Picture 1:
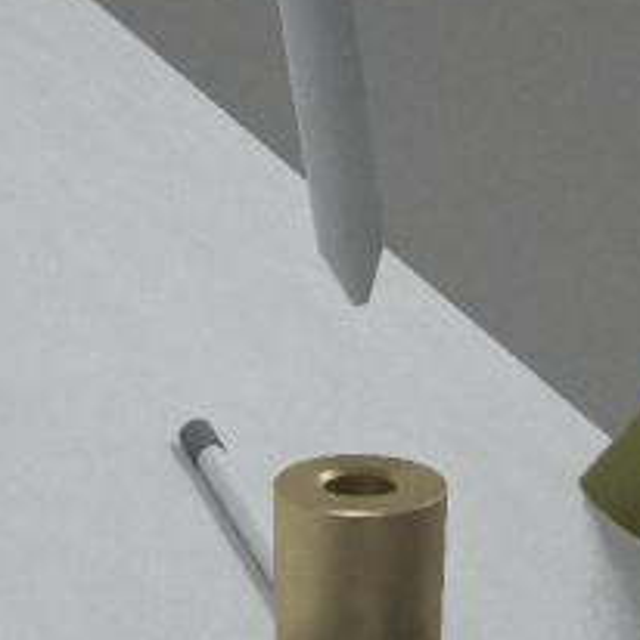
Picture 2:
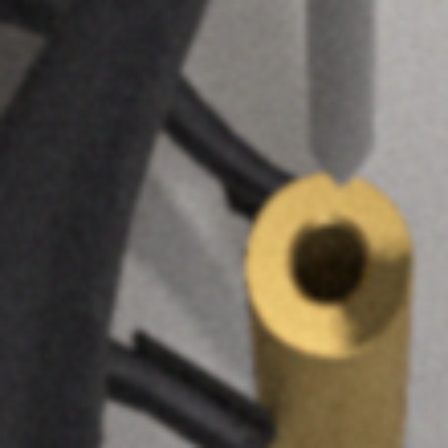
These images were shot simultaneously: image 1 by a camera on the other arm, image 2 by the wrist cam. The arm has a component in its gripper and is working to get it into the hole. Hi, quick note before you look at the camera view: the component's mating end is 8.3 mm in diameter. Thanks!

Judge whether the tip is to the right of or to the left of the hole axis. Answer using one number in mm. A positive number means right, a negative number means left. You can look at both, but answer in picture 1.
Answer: -0.3
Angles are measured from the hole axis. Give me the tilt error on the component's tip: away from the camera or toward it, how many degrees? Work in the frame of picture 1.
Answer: Away from the camera, 5°
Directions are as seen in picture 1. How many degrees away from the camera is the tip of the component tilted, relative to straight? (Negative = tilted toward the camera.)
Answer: 5°
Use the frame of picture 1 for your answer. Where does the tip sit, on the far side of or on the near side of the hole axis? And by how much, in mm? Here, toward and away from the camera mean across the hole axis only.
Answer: far side, 1.8 mm
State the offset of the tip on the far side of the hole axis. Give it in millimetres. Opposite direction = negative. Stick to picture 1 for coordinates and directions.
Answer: 1.8
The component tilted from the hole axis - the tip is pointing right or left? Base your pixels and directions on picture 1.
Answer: right
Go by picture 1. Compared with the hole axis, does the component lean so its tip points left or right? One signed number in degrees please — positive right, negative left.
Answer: 9
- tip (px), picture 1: (360, 303)
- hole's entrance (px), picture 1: (360, 481)
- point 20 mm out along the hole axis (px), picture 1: (362, 328)
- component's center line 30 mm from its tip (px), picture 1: (322, 45)
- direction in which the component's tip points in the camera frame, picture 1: [0.15, 0.90, 0.40]
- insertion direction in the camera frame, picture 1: [-0.01, 0.94, 0.34]
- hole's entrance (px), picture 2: (329, 259)
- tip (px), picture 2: (341, 179)
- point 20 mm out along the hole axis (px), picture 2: (327, 185)
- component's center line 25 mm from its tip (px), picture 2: (341, 34)
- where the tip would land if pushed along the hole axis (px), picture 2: (342, 264)
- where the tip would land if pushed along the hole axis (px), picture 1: (357, 476)
